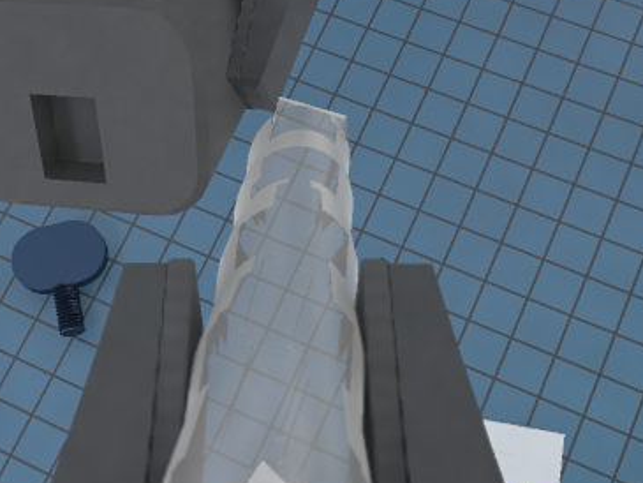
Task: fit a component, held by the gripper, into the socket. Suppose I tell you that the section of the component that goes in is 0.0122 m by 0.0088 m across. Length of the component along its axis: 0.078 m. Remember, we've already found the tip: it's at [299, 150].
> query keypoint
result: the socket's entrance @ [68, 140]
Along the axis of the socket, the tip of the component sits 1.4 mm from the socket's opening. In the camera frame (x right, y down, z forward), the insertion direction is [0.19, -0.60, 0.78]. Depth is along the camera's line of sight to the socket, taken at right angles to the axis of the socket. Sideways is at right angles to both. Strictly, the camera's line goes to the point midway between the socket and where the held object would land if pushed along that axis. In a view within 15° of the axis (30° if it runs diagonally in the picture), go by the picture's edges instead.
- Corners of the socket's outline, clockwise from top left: [29, 93], [95, 98], [106, 183], [44, 178]
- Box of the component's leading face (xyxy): [257, 98, 343, 198]
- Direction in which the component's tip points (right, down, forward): [0.08, -0.50, 0.86]
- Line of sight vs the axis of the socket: 33.7 degrees
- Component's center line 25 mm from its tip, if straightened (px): [265, 250]
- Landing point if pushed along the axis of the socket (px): [301, 145]
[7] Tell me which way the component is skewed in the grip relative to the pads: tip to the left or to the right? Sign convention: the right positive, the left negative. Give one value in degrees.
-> 3.0
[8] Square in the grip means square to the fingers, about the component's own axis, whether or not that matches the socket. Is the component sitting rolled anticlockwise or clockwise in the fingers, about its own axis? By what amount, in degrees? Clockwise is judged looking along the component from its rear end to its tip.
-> 15.5 degrees clockwise
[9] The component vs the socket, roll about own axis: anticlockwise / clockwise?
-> Clockwise
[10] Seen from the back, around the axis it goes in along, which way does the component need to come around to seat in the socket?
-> Counterclockwise
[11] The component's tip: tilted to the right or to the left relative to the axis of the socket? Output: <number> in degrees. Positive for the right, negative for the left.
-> -1.4
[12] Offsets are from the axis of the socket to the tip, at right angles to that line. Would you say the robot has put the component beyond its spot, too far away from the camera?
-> No
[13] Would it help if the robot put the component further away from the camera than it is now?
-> Yes
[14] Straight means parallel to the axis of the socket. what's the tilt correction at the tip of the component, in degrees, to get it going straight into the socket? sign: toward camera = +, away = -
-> +9.9°
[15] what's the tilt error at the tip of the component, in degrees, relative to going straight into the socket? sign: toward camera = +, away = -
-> -9.9°
